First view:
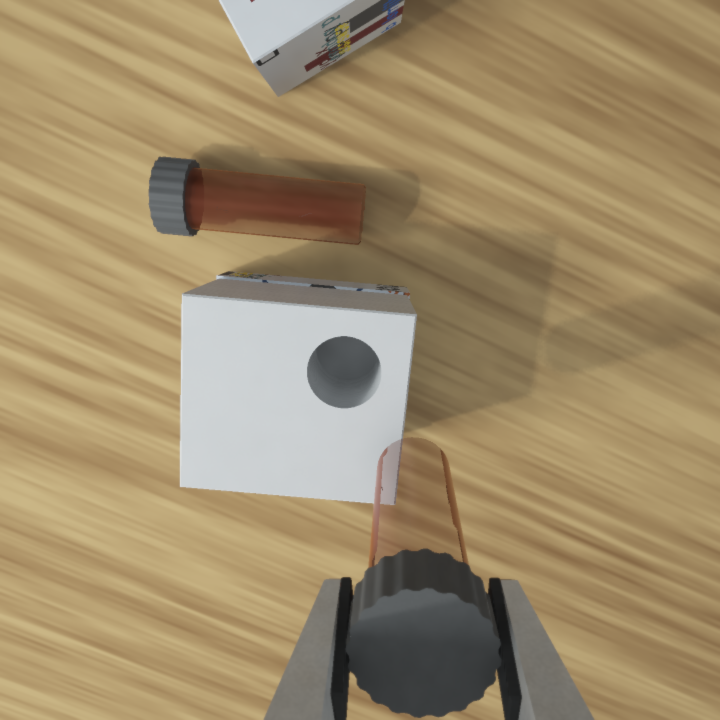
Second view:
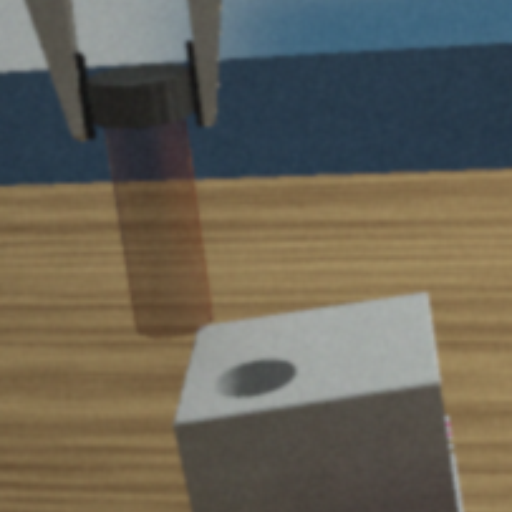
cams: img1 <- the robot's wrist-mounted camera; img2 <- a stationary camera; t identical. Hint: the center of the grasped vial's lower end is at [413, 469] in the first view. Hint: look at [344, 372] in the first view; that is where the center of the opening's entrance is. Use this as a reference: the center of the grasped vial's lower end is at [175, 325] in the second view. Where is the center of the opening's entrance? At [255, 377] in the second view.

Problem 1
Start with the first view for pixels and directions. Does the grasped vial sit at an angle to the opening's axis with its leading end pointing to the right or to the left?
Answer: Right
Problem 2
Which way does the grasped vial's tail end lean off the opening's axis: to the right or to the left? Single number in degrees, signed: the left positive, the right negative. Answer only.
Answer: 3
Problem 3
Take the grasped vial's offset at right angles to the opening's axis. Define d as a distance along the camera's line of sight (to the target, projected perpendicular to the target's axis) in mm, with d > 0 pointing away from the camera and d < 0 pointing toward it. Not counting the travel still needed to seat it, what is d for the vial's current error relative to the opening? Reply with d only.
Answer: 31.7
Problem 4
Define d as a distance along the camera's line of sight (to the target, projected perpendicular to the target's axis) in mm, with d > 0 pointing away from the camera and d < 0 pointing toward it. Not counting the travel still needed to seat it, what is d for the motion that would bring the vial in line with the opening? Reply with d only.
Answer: -31.7
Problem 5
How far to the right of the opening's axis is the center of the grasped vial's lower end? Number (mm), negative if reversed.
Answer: 21.0
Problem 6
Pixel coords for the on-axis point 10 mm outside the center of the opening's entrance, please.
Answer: [342, 381]
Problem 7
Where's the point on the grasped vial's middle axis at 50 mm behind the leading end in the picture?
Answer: [417, 560]
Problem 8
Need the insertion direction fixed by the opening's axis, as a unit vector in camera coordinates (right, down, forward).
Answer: [0.01, -0.24, 0.97]
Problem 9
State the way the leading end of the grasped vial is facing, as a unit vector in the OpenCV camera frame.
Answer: [0.07, -0.25, 0.97]
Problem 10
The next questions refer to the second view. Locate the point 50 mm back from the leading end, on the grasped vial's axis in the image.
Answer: [152, 173]
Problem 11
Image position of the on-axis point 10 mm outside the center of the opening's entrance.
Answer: [249, 347]
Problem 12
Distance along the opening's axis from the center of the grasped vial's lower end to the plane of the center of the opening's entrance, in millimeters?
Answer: 9.0 mm
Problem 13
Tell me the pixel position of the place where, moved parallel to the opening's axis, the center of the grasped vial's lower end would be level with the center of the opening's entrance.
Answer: [180, 351]
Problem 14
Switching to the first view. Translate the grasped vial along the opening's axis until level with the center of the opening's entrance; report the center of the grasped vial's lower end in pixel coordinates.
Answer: [411, 458]
